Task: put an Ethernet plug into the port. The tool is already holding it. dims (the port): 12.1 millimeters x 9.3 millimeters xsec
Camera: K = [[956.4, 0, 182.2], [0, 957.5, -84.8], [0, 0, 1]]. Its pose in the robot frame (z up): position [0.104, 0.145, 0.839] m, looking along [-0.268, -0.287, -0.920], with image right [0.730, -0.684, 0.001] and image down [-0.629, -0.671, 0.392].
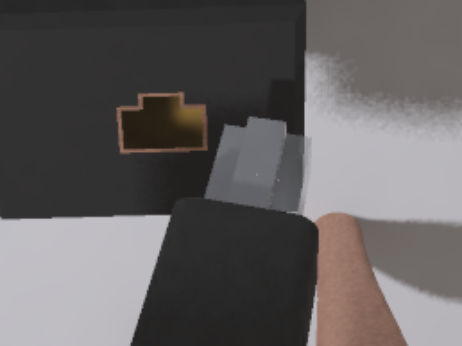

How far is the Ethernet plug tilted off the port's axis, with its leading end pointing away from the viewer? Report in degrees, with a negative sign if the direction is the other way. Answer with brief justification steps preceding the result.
If it were straight, the Ethernet plug would be seen about 37° from end-on
It's seen about 49° from end-on
Its tail end leans 49 - 37 = 12° away from the viewer, so its leading end points toward the viewer
Answer: -12

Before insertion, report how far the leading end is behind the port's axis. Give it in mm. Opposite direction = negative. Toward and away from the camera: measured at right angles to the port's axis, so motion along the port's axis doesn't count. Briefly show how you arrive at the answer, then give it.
Leading end at (268, 146), port at (162, 128)
Gap along the axis ≈ 13.3 mm
Pushed straight in, it lands at (260, 90)
Its miss has a component of 33.6 px toward the viewer
Scale that way ≈ 5.65 px/mm
Offset = 33.6 / 5.65 = 5.9 mm
Answer: -5.9

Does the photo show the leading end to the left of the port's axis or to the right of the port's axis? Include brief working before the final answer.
Leading end at (268, 146), port at (162, 128)
Gap along the axis ≈ 13.3 mm
Pushed straight in, it lands at (260, 90)
Its miss has a component of 100.1 px to the right
Scale that way ≈ 6.72 px/mm
Offset = 100.1 / 6.72 = 14.9 mm
Answer: Right

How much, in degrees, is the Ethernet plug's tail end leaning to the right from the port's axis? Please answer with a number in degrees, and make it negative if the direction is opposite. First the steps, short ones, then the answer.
Leading end at (268, 146)
20 mm back along its center line: (238, 274)
If it were straight, that would be at (282, 252)
The difference has a component of 44.0 px to the left
At about 8.57 px/mm, that's 44.0 / 8.57 = 5.1 mm
Its tail end leans asin(5.1 / 20) = 15° that way, so its leading end points to the right
Answer: -15

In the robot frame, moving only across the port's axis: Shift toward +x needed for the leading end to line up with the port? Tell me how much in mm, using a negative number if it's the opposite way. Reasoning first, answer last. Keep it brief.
Move to the right ≈ -14.9 mm, along [0.76, -0.64, 0.00]
Move away from the viewer ≈ 5.9 mm, along [-0.64, -0.76, 0.00]
x: -14.9 × 0.76 + 5.9 × -0.64 = -15.1 mm
Answer: -15.1

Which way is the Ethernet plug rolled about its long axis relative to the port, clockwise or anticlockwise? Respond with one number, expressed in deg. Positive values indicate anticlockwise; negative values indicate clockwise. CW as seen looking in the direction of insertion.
0

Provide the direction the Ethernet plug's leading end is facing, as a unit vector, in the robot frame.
[0.33, -0.01, -0.95]

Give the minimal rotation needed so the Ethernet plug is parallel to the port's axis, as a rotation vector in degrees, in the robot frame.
[1, 19, 0]
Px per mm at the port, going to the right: 6.7
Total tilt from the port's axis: 19°
